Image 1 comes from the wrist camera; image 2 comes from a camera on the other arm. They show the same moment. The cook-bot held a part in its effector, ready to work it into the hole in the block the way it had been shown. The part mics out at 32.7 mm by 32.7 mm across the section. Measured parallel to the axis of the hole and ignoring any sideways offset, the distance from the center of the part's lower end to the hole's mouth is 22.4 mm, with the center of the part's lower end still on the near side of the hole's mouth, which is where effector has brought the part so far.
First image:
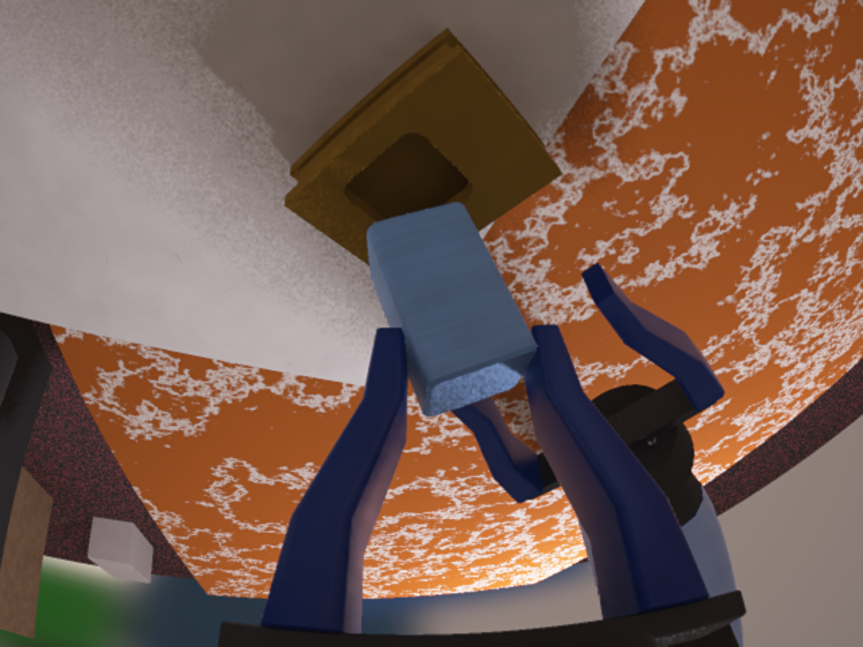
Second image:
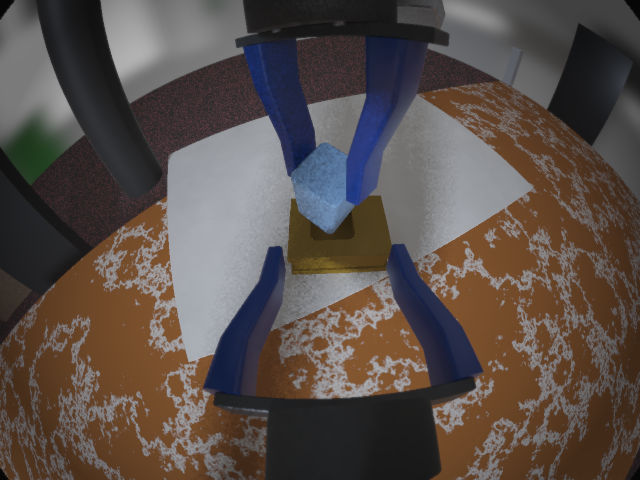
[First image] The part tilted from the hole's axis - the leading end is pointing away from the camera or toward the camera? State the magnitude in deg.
Toward, 15°
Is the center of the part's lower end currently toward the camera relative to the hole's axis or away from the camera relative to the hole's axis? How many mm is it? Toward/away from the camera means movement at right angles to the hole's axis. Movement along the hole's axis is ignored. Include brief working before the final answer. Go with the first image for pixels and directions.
The first image: leading end at [414, 240], hole at [409, 191]
The second image: leading end at [326, 207], hole at [331, 221]
Let g be the gap along the axis, d the offset away from the first image's camera, and s the offset to the right in the first image
s ≈ -1.3 mm
In the first image it looks 16.8 mm out along the axis: 0.56 g + 0.83 d + 0.01 s = 16.8
In the second image it looks 10.7 mm out along the axis: 0.61 g - 0.68 d - 0.41 s = 10.7
Solving: g = 22.4 mm, d = 5.1 mm
Answer: Away, 5.1 mm
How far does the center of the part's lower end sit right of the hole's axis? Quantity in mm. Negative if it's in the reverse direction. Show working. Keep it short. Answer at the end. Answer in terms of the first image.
Leading end at [414, 240], hole at [409, 191]
Gap along the axis ≈ 22.4 mm
Pushed straight in, it lands at [407, 202]
Its miss has a component of 3.6 px left
Scale that way ≈ 2.73 px/mm
Offset = 3.6 / 2.73 = 1.3 mm
Answer: -1.3
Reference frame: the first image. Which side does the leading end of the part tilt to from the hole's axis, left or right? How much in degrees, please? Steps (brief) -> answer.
Leading end at [414, 240]
50 mm back along its center line: [472, 372]
If it were straight, that would be at [433, 360]
The difference has a component of 37.6 px right
At about 3.59 px/mm, that's 37.6 / 3.59 = 10.5 mm
Its rear end leans asin(10.5 / 50) = 12° that way, so its leading end points left
Answer: Left, 12°
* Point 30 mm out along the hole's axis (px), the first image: [418, 243]
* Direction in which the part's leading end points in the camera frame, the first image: [-0.36, -0.84, 0.41]
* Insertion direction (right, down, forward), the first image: [-0.13, -0.75, 0.65]
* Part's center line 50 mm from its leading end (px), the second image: [328, 175]
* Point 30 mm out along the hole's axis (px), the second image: [331, 197]
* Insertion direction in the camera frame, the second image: [0.04, 0.53, 0.85]
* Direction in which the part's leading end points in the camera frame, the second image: [0.01, 0.22, 0.98]
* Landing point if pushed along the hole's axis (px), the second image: [327, 224]
